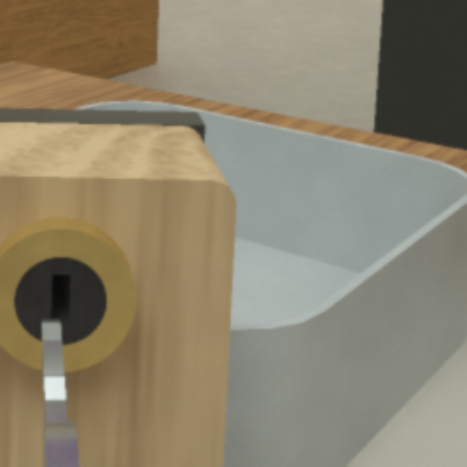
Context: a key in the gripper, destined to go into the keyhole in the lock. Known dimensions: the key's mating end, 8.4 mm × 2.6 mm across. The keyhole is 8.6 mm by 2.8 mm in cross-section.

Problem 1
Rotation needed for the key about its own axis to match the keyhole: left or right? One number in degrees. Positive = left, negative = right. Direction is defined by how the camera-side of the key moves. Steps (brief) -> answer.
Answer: Across its tip, its midline runs from [41, 326] to [59, 326]
Matched to the keyhole, that would run from [41, 326] to [59, 327]
So it's rolled about 1° left
Final answer: -1
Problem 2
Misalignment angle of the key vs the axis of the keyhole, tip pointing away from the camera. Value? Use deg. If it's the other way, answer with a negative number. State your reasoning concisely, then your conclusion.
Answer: Tip at [50, 326]
20 mm back along its center line: [55, 421]
If it were straight, that would be at [56, 397]
The difference has a component of 25.0 px away from the camera
At about 7.24 px/mm, that's 25.0 / 7.24 = 3.5 mm
Its rear end leans asin(3.5 / 20) = 10° that way, so its tip points toward the camera
Final answer: -10
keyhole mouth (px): [60, 301]
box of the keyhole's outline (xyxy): [50, 274, 70, 327]
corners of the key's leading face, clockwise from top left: [41, 319], [59, 319], [59, 334], [41, 334]
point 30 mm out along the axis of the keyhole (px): [71, 402]
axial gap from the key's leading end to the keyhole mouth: 8.6 mm
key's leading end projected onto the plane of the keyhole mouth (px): [48, 301]
